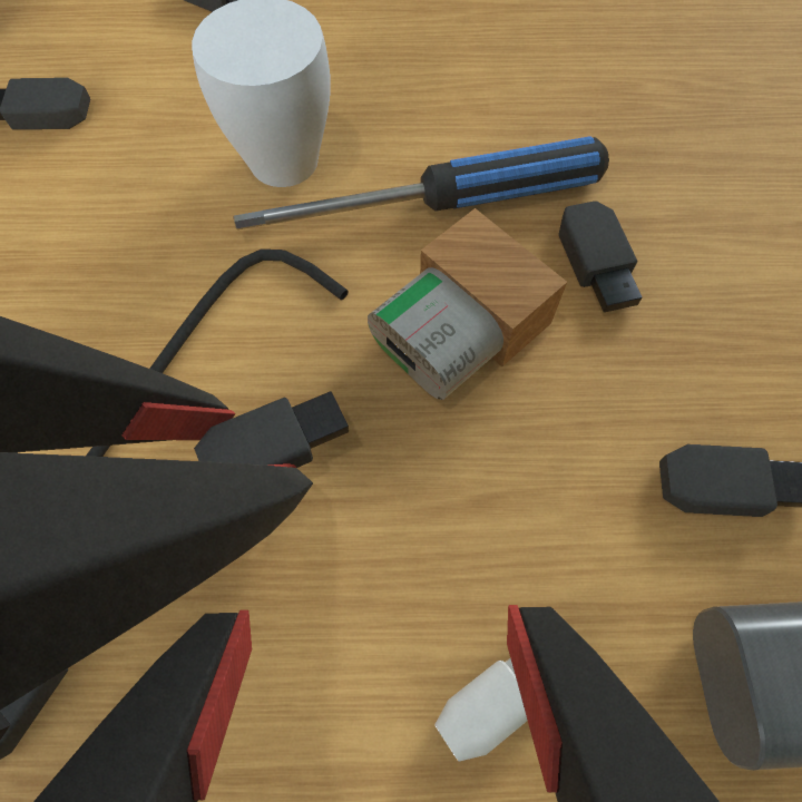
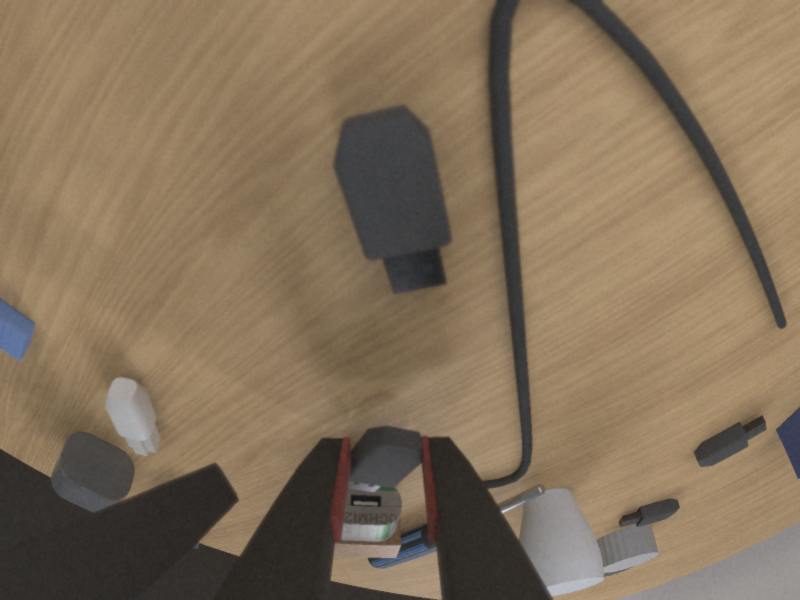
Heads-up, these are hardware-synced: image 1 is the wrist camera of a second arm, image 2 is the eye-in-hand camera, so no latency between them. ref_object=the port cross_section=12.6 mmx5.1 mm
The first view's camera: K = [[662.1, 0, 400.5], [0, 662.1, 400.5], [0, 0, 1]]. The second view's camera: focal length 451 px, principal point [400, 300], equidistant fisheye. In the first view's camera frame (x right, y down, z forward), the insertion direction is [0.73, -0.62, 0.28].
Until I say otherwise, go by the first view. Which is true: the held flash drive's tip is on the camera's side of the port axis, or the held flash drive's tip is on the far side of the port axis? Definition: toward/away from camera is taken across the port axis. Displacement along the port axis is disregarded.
camera's side
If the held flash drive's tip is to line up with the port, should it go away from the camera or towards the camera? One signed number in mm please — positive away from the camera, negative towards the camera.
5.1
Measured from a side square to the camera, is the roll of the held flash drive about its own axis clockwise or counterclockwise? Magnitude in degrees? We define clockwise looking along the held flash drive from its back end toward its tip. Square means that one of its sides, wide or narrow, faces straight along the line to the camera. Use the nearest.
counterclockwise, 24°
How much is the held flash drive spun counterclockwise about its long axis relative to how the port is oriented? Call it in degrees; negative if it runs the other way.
0
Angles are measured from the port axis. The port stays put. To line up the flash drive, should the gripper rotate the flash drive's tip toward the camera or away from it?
Rotate the tip 4° away from the camera.
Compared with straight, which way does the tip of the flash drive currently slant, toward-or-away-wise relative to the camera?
Toward the camera
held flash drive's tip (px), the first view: [340, 411]
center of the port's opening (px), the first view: [400, 353]
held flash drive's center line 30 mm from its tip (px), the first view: [237, 454]
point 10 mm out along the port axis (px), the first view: [375, 374]
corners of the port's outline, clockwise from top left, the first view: [386, 336], [415, 363], [415, 371], [386, 344]
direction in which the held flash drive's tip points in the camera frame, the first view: [0.90, -0.38, 0.21]
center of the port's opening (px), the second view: [365, 500]
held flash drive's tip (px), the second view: [358, 484]
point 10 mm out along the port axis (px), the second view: [366, 491]
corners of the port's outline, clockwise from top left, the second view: [350, 494], [381, 495], [381, 506], [350, 505]
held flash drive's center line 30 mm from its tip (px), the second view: [390, 451]
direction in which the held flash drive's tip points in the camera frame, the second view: [-0.39, 0.66, 0.65]
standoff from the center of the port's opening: 26.2 mm
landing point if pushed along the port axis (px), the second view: [357, 509]
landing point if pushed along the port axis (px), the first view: [408, 354]
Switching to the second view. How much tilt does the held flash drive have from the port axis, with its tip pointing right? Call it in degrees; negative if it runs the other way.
-17
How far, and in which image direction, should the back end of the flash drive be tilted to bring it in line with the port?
17° to the left
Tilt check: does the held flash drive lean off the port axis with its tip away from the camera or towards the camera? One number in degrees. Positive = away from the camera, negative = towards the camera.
1
